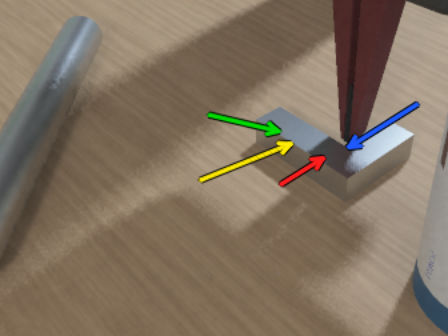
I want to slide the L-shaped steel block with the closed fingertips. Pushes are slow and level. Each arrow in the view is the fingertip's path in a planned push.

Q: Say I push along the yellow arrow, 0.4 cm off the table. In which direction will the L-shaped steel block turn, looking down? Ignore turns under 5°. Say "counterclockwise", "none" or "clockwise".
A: clockwise
